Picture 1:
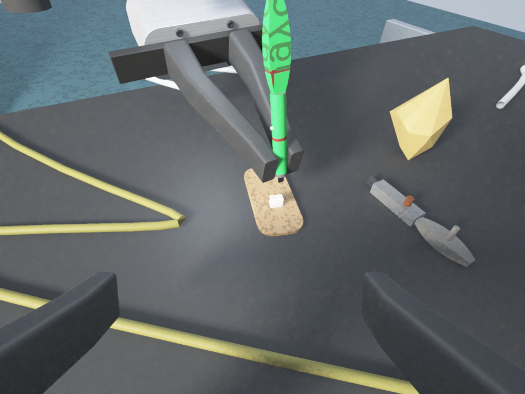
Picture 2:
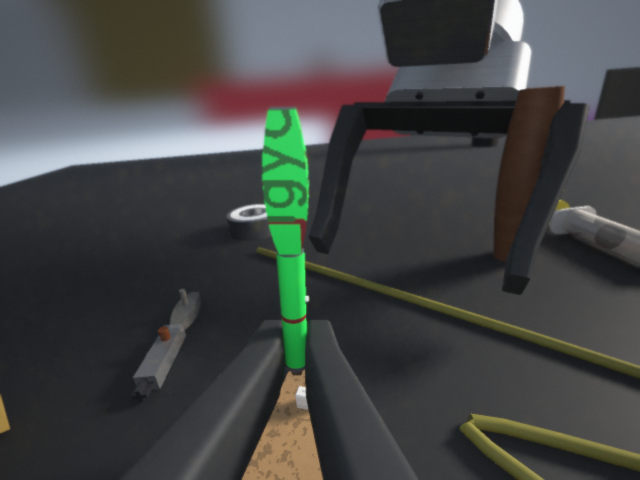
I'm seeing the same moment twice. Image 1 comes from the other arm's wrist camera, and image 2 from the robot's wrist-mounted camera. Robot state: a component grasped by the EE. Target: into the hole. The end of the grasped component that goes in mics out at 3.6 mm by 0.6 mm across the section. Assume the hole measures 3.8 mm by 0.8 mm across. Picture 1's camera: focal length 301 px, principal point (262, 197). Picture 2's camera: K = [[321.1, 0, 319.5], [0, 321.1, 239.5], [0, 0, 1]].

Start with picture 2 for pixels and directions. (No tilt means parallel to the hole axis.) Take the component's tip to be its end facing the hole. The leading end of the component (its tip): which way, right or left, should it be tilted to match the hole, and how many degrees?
Right, 3°
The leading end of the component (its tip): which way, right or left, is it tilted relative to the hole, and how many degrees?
Left, 3°
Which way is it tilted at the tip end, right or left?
left
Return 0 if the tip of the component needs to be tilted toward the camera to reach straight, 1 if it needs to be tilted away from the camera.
0
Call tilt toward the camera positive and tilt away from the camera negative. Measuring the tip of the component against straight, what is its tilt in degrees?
-7°
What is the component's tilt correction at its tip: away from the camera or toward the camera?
The tip needs 7° toward the camera.
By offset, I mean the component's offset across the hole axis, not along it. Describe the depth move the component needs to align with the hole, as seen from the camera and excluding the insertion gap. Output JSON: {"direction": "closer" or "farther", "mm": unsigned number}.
{"direction": "farther", "mm": 0.8}
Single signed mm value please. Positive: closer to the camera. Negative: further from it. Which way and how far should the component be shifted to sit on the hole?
-0.8
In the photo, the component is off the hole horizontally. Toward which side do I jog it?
The right side
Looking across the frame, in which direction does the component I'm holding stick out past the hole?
To the left.
